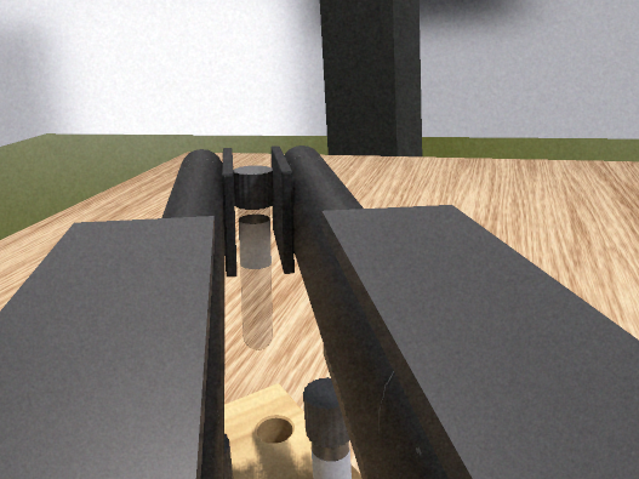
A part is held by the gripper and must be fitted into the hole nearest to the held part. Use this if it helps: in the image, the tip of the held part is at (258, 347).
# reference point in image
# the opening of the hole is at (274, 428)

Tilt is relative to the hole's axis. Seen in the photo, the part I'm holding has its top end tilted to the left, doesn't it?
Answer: No

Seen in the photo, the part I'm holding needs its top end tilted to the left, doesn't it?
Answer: Yes

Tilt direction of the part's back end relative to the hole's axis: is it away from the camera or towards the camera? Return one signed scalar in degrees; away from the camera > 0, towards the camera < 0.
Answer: 2

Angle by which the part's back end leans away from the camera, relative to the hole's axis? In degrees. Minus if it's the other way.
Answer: 2

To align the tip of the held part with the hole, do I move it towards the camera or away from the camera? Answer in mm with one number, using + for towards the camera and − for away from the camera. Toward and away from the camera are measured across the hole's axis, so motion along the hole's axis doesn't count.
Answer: 8.6

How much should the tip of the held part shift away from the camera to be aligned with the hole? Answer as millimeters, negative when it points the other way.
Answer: -8.6

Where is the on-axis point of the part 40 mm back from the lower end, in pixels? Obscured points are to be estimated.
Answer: (254, 205)

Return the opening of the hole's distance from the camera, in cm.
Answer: 16.7 cm

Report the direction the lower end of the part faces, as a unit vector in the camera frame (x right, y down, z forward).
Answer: [0.02, 0.99, 0.17]

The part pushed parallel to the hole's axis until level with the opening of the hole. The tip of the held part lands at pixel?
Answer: (263, 407)
